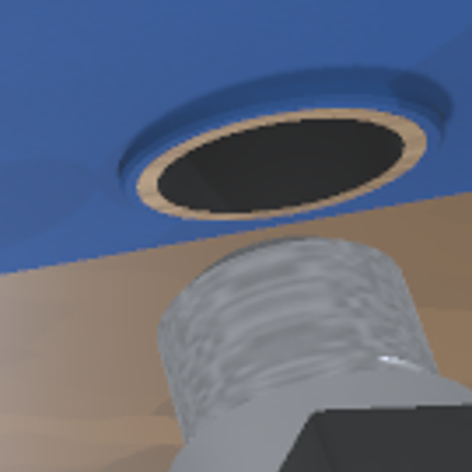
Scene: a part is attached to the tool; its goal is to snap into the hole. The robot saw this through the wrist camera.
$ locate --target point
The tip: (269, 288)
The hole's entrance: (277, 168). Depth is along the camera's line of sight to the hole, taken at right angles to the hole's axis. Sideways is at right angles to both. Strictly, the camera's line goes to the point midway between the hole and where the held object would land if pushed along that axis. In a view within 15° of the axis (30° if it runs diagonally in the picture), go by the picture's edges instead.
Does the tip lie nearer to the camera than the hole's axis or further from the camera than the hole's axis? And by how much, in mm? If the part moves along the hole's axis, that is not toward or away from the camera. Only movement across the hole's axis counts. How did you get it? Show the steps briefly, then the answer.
Tip at (269, 288), hole at (277, 168)
Gap along the axis ≈ 10.8 mm
Pushed straight in, it lands at (251, 143)
Its miss has a component of 29.2 px nearer to the camera
Scale that way ≈ 5.49 px/mm
Offset = 29.2 / 5.49 = 5.3 mm
Answer: 5.3 mm nearer

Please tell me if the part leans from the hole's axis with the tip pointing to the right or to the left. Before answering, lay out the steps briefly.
Tip at (269, 288)
10 mm back along its center line: (307, 407)
If it were straight, that would be at (287, 428)
The difference has a component of 22.8 px to the right
At about 16.83 px/mm, that's 22.8 / 16.83 = 1.4 mm
Its back end leans asin(1.4 / 10) = 8° that way, so its tip points to the left
Answer: Left

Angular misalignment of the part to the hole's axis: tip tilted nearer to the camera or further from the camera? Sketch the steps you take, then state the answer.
If it were straight, the part would be seen about 71° from end-on
It's seen about 55° from end-on
Its back end leans 71 - 55 = 16° nearer to the camera, so its tip points further from the camera
Answer: Further

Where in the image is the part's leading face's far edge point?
(278, 331)

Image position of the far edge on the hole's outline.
(282, 208)

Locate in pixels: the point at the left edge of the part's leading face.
(185, 309)

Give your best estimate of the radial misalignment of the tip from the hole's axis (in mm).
5.5

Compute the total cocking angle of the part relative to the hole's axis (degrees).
18
